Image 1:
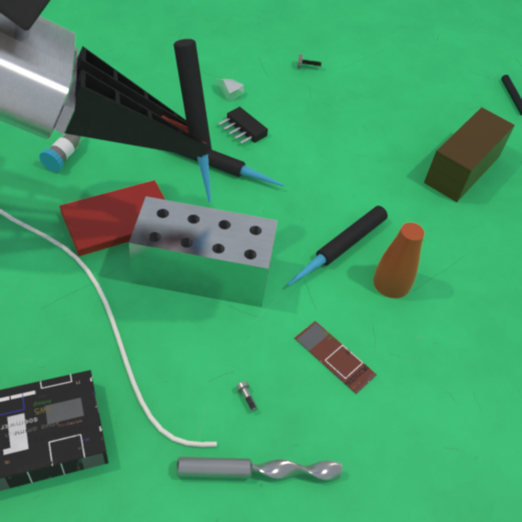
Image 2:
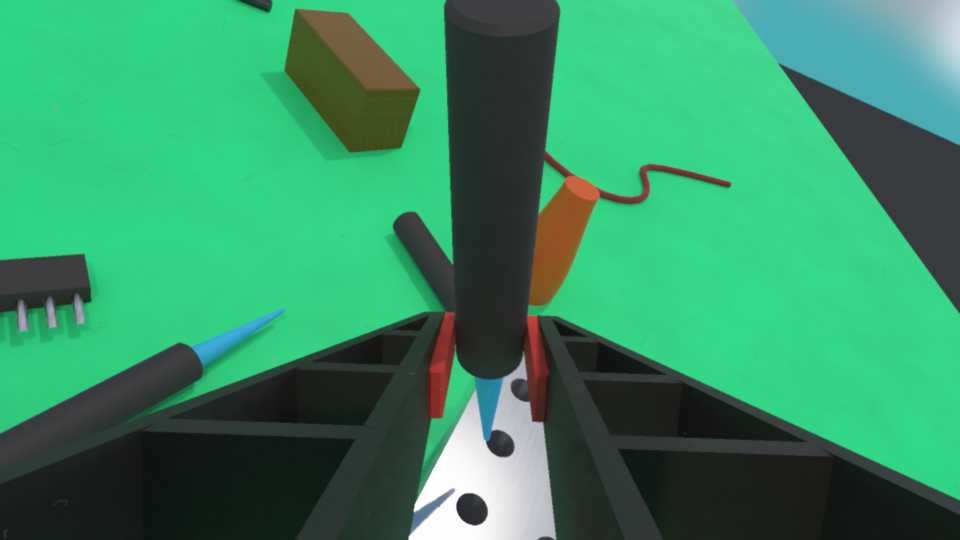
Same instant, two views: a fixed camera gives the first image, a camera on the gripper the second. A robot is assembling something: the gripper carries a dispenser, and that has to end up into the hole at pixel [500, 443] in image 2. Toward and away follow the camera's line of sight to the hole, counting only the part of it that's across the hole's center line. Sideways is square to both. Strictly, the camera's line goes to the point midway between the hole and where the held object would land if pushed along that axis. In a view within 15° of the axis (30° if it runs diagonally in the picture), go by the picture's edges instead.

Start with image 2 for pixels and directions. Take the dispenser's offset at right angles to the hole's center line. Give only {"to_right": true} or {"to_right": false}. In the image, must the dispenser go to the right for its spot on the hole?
{"to_right": true}
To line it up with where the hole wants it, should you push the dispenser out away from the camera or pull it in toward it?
Push out
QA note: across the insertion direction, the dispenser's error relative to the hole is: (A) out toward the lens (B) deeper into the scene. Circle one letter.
A
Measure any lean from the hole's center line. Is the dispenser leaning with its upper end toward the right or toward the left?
Its upper end is leaning toward the left.
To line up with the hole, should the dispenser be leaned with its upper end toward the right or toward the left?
Its upper end should be leaned toward the right.
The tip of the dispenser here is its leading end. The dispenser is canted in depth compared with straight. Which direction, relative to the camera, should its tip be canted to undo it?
Toward the camera
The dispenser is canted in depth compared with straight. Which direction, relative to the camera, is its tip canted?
Away from the camera
